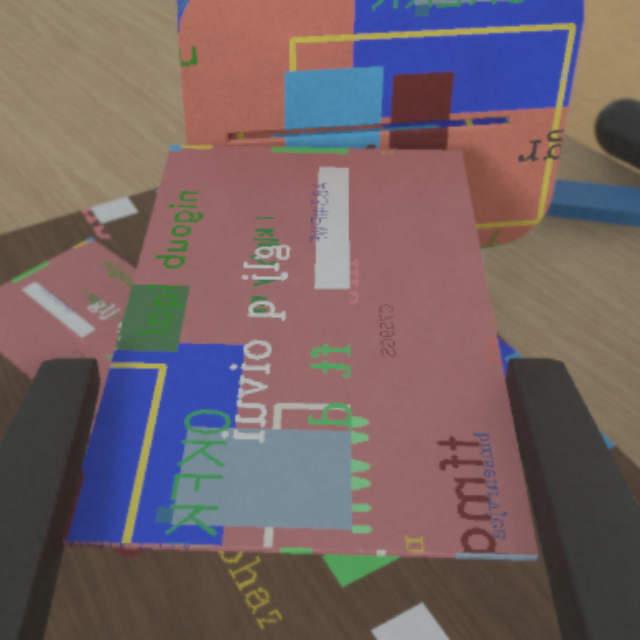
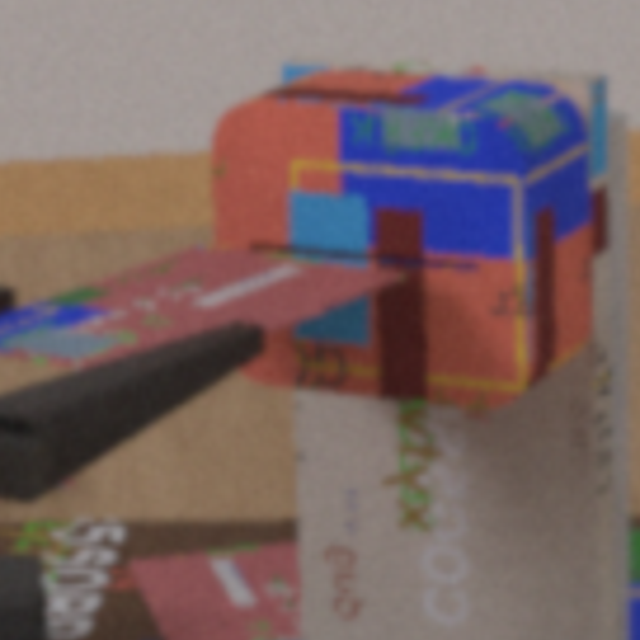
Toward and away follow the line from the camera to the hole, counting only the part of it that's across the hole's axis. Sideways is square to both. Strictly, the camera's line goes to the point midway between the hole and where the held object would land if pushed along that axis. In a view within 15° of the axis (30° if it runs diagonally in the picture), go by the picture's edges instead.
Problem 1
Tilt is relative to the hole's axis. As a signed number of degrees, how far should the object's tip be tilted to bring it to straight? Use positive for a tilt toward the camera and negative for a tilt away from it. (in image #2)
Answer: -7°
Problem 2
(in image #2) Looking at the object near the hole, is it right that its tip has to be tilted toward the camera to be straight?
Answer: No
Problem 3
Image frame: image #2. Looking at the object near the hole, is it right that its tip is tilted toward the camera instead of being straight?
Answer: Yes
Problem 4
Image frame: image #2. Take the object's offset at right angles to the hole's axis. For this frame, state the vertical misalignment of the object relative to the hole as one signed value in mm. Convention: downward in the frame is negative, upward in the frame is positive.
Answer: +6 mm
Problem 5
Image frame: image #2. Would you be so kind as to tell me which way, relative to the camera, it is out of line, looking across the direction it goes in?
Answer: Away from the camera
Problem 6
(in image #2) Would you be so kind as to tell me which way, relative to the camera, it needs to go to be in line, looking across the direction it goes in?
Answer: Toward the camera
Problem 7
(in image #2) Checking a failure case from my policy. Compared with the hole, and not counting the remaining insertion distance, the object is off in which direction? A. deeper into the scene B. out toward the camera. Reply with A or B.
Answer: A
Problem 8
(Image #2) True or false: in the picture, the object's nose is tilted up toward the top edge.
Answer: False
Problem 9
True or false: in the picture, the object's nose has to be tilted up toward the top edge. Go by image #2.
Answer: True
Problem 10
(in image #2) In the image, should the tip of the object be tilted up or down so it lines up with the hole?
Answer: up
